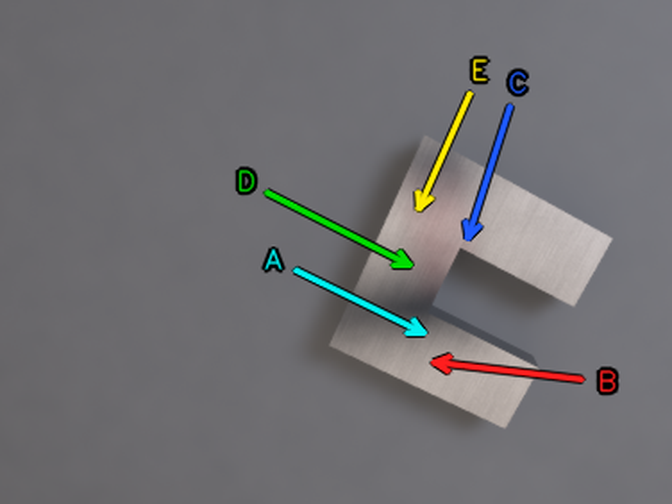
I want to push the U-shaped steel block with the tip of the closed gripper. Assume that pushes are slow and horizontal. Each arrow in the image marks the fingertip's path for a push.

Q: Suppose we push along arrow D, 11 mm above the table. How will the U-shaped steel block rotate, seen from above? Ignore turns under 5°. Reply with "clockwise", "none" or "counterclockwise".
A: none
